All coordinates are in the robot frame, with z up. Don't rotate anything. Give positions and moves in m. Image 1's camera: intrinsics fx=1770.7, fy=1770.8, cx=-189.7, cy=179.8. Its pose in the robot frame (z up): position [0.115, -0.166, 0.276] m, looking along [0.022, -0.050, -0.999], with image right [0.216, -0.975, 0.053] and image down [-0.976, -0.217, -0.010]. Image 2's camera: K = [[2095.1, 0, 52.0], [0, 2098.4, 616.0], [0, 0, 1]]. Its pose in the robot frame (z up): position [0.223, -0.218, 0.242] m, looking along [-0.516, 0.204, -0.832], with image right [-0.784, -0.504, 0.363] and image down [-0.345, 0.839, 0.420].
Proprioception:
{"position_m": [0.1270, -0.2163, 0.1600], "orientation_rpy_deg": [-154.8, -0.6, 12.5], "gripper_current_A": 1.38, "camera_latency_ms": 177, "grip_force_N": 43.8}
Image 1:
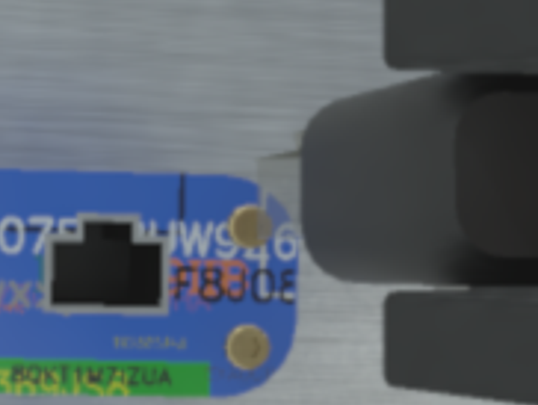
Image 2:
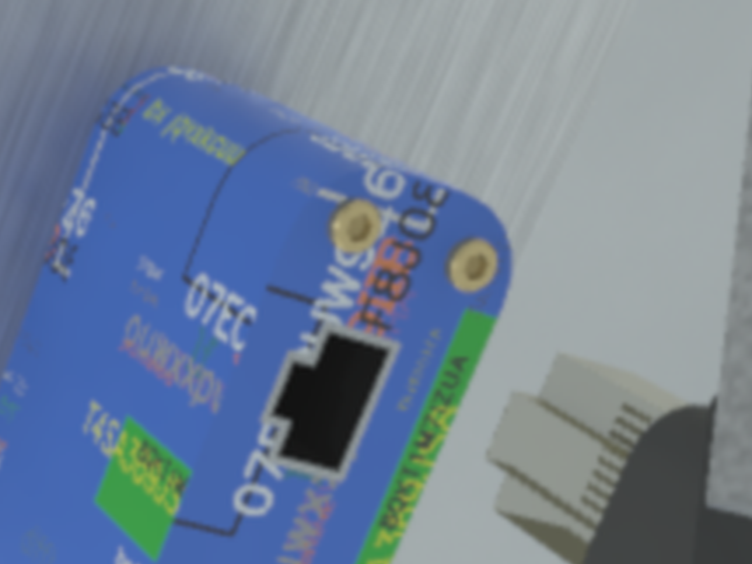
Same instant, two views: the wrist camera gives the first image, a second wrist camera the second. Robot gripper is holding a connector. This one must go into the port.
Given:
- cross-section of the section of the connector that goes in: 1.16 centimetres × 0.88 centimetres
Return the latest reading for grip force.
43.8 N
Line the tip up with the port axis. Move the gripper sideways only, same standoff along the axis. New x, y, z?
[0.1170, -0.2086, 0.1600]
